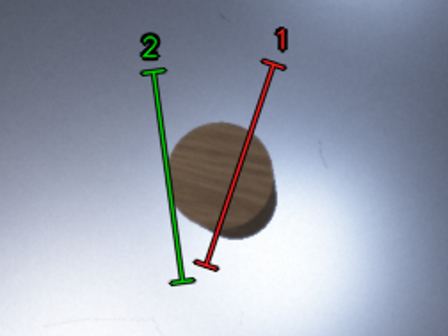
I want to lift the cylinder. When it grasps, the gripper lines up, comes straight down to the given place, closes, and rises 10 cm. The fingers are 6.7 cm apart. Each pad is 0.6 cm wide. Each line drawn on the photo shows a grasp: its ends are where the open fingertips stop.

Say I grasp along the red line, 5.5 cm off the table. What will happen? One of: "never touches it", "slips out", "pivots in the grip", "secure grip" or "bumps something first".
secure grip
